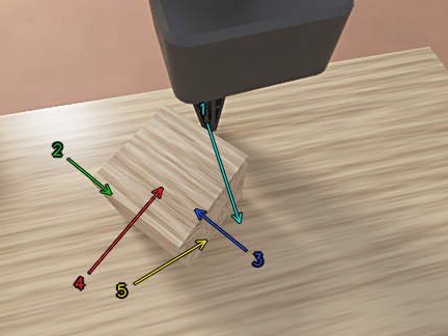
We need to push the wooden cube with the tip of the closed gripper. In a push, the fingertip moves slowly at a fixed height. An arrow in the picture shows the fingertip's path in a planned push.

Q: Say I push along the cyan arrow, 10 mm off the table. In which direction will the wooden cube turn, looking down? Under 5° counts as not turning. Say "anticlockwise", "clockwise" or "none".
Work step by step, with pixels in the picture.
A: The push goes from (207, 123) to (239, 222).
In the picture, it goes mostly down.
The center of mass is at (177, 188). Projected to the push's height, it's at (180, 198).
The push's line passes right of the center of mass.
Pushing down, right of the center of mass, turns it clockwise.
Answer: clockwise
